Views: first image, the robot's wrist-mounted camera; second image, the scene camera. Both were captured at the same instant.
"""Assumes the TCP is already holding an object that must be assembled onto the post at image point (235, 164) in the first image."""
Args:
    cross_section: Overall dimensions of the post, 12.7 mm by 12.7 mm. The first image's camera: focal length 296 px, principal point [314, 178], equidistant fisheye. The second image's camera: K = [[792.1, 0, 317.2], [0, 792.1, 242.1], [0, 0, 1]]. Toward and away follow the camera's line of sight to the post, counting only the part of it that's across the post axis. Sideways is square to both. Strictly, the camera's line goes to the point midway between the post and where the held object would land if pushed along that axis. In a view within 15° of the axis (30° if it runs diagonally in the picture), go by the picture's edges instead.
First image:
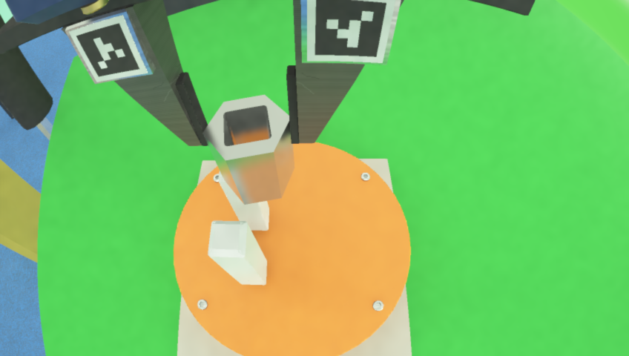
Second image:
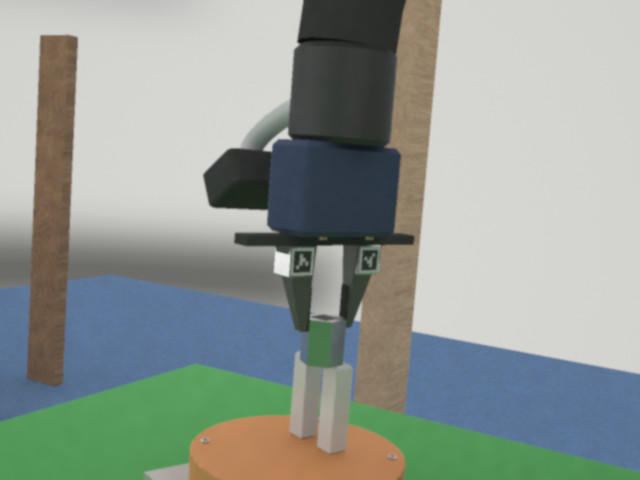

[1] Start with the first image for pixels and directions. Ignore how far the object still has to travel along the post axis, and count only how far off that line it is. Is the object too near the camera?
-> Yes
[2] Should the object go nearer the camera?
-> No
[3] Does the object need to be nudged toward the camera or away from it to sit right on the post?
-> Away from it
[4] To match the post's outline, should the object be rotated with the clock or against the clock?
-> with
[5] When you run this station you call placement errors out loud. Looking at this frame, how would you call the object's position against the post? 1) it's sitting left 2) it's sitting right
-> 2
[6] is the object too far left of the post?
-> no
